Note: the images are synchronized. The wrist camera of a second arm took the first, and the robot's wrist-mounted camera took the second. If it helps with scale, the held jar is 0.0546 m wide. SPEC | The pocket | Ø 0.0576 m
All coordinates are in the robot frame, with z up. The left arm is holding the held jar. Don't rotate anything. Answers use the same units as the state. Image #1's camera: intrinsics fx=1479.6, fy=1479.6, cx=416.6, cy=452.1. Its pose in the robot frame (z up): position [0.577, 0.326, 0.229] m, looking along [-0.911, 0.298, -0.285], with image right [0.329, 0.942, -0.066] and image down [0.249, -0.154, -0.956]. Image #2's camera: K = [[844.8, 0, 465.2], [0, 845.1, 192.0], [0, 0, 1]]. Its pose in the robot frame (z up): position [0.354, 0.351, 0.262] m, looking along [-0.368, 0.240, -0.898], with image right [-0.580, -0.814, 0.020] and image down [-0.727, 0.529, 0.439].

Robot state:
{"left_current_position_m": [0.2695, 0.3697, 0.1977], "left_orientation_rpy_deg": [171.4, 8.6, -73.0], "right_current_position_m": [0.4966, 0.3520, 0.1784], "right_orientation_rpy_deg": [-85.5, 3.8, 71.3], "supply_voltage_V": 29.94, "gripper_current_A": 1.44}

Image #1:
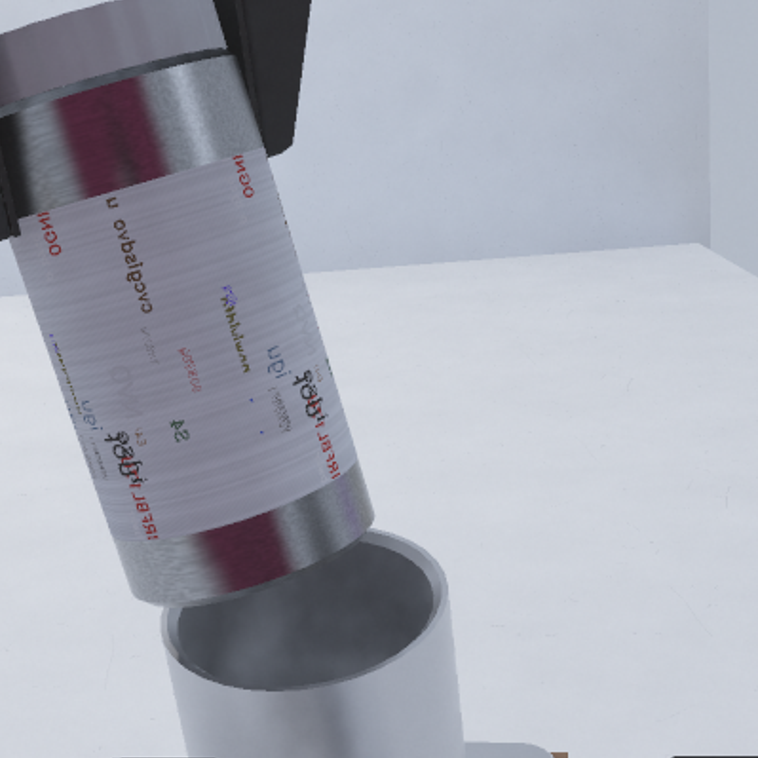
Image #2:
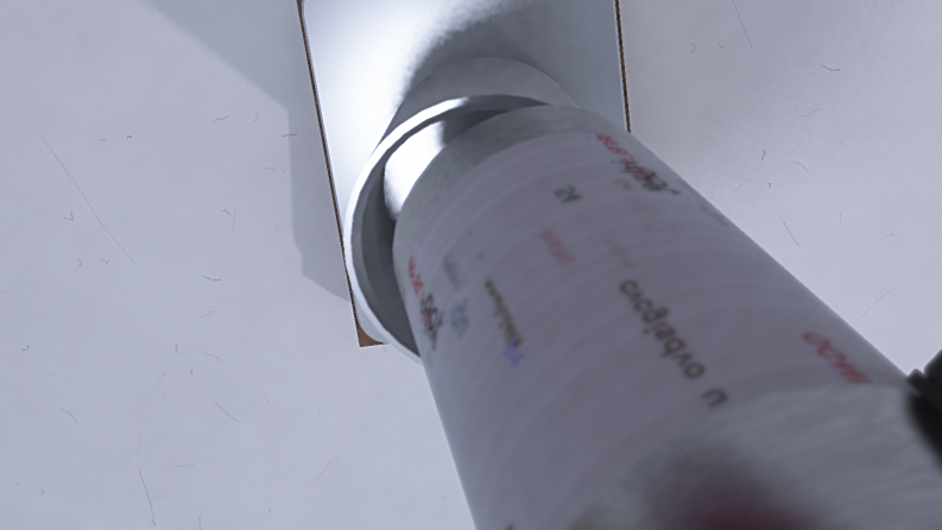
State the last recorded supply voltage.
29.94 V
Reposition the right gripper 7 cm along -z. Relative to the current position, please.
[0.0000, 0.0000, -0.0700]
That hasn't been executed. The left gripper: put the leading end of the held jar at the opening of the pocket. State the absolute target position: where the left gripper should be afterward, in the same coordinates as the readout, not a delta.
[0.2650, 0.3804, 0.1840]
